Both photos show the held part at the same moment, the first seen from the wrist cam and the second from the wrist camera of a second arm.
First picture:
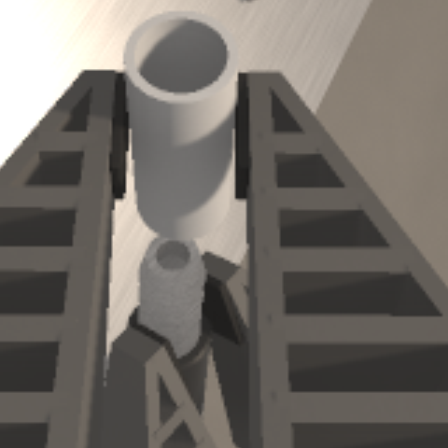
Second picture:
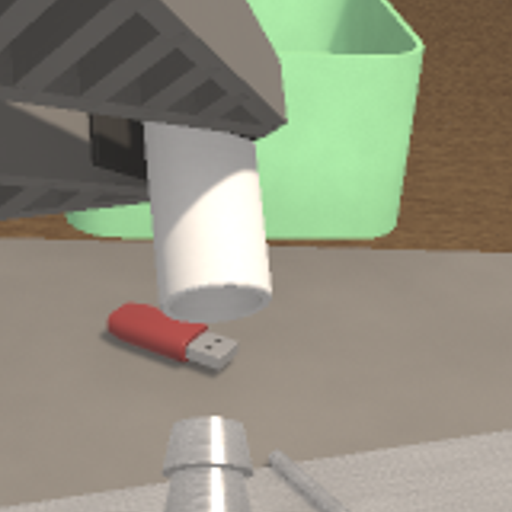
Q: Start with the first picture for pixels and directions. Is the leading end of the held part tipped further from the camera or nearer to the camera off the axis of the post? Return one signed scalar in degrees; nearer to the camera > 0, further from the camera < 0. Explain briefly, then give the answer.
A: Leading end at x=183, y=198
30 mm back along its center line: x=181, y=88
If it were straight, that would be at x=190, y=72
The difference has a component of 16.2 px nearer to the camera
At about 5.6 px/mm, that's 16.2 / 5.6 = 2.9 mm
Its back end leans asin(2.9 / 30) = 6° that way, so its leading end points further from the camera
Answer: -6
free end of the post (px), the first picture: x=173, y=255
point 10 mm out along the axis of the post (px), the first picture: x=174, y=222
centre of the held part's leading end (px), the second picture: x=216, y=305
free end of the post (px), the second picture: x=208, y=426
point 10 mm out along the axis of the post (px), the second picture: x=208, y=352
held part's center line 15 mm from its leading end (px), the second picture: x=205, y=199
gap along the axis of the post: 16.3 mm
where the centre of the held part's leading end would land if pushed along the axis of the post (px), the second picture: x=215, y=425
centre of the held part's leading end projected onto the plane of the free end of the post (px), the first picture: x=179, y=253
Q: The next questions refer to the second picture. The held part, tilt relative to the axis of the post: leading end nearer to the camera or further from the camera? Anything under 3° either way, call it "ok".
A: ok
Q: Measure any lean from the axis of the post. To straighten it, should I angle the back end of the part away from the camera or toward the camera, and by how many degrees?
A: Away from the camera, 2 degrees
